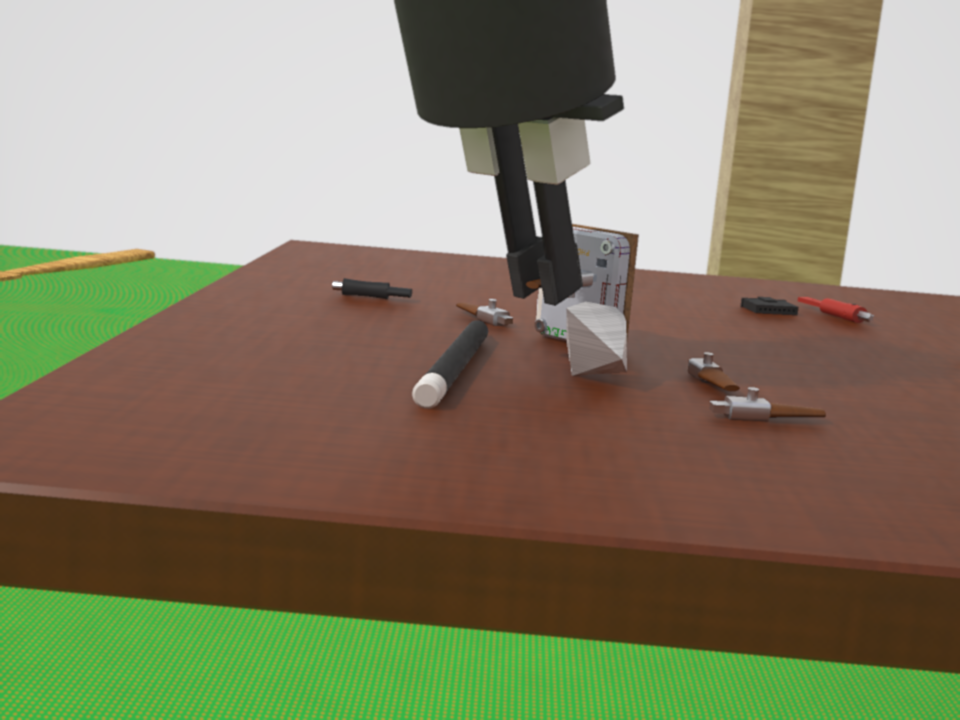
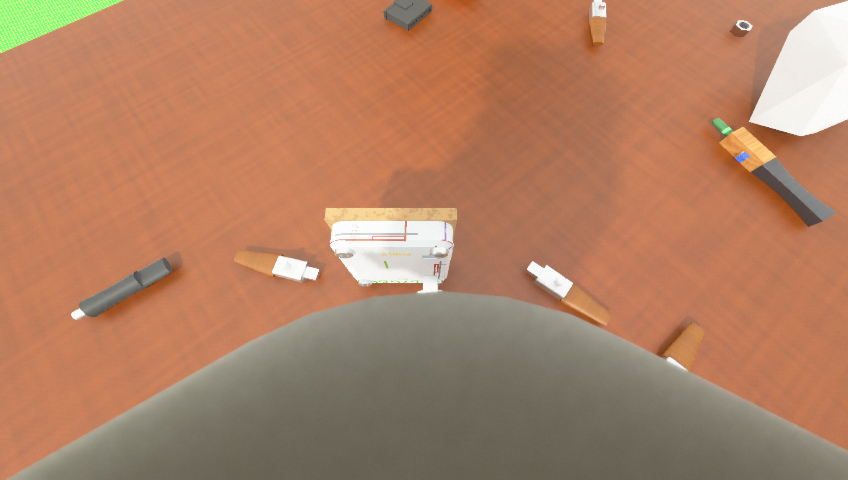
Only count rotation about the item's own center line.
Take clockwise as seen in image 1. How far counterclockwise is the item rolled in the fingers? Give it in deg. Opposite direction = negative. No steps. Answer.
0.0

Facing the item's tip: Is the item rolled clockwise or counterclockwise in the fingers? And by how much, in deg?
0.0°
